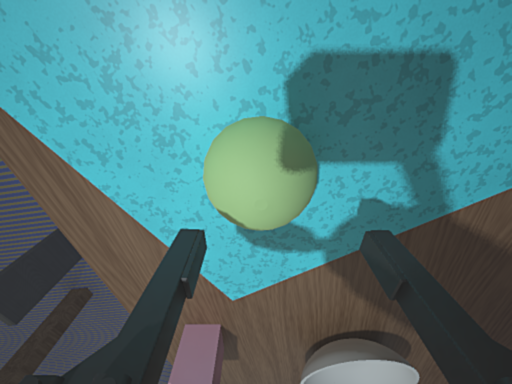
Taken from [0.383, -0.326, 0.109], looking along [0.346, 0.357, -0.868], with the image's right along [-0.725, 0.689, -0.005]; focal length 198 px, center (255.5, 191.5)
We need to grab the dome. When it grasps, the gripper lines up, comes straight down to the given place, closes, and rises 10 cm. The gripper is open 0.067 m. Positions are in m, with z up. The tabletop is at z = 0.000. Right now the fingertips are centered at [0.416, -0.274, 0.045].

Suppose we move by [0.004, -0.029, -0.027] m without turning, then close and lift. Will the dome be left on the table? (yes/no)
yes

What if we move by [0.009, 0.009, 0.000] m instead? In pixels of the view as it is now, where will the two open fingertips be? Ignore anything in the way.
[208, 259] and [353, 260]

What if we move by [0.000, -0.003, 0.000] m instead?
[200, 234] and [358, 235]

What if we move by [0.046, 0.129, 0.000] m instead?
[301, 365] and [391, 365]
